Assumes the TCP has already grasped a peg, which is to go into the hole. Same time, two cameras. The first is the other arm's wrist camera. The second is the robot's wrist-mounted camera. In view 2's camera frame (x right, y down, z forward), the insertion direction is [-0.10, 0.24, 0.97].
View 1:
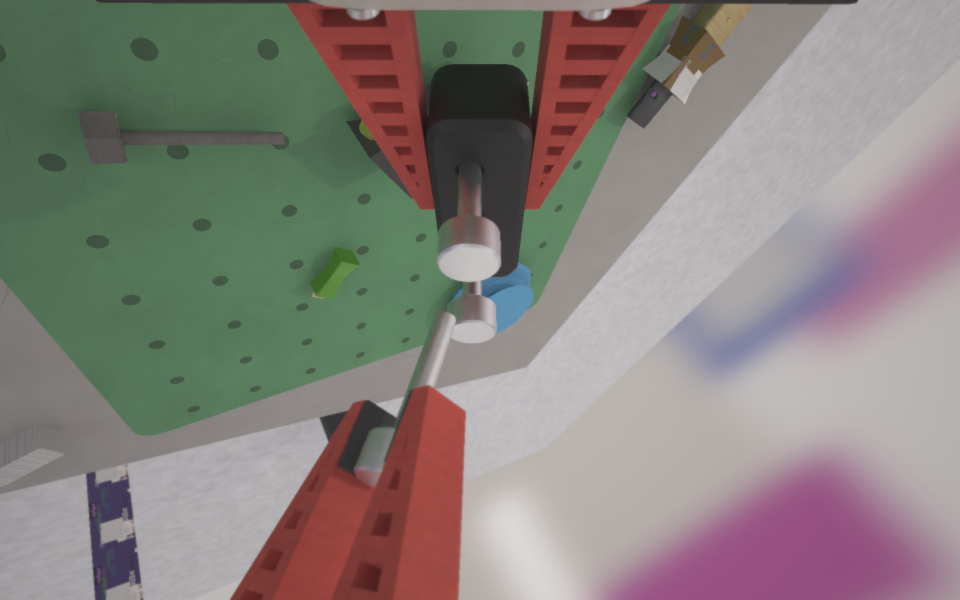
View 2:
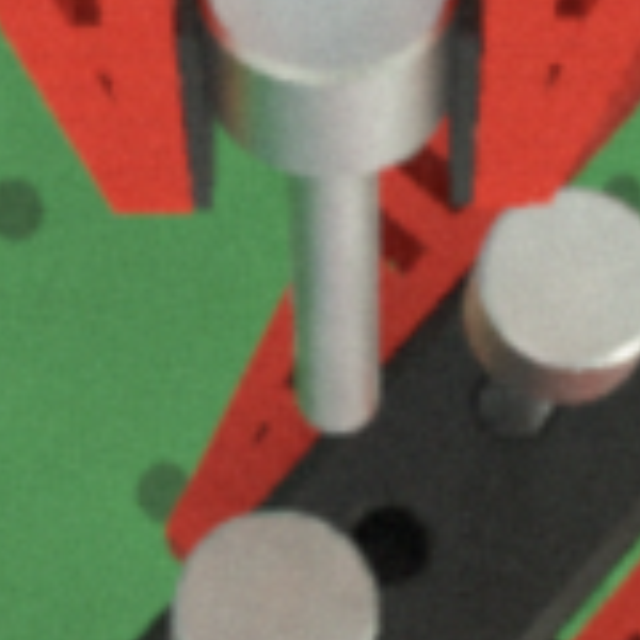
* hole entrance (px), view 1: (471, 216)
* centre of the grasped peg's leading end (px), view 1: (445, 318)
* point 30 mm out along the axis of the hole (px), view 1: (470, 313)
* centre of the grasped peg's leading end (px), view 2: (337, 397)
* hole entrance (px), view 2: (389, 541)
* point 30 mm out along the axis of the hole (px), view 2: (434, 424)
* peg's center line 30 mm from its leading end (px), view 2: (330, 98)
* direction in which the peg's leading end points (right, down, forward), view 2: [-0.01, 0.48, 0.88]
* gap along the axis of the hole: 29.6 mm
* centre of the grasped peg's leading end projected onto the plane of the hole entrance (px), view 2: (307, 517)
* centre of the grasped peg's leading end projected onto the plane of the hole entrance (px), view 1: (449, 223)
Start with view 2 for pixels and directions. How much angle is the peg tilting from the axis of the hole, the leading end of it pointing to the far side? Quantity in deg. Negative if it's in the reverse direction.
-12.7
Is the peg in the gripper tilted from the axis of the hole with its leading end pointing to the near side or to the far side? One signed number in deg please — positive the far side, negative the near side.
-12.7
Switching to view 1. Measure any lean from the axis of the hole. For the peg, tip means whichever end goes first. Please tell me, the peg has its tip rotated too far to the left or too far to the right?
Too far to the right.
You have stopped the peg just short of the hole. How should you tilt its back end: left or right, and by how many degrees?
Right, 13.8°
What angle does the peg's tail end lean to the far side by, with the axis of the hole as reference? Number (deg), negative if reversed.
-7.2
